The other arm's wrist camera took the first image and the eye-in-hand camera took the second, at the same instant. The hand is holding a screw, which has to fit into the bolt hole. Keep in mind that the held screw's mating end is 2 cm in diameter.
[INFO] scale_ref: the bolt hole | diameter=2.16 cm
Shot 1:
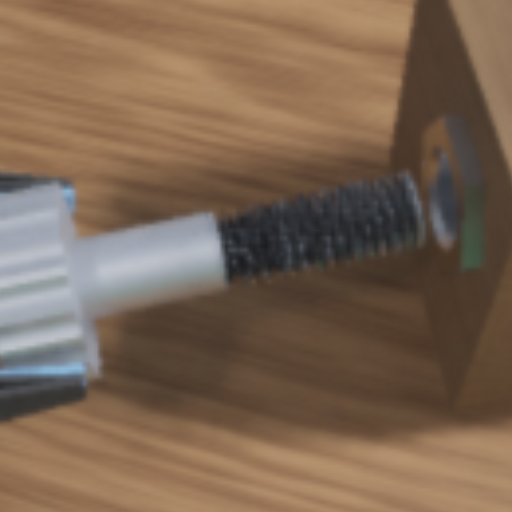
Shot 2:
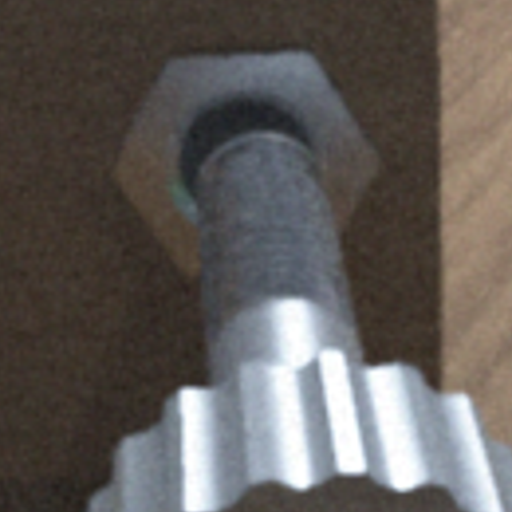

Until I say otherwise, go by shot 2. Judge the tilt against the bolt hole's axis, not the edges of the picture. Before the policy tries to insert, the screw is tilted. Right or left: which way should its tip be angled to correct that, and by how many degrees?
Right, 4.4 degrees

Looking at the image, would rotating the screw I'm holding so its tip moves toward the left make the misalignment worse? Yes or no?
Yes

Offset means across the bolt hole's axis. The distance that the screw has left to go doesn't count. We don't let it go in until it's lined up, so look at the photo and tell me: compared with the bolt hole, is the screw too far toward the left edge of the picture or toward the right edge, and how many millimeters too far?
Toward the right edge, 2.4 mm

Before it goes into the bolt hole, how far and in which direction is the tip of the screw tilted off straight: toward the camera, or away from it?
4.8° toward the camera

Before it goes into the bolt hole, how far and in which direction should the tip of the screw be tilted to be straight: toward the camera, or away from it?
4.8° away from the camera
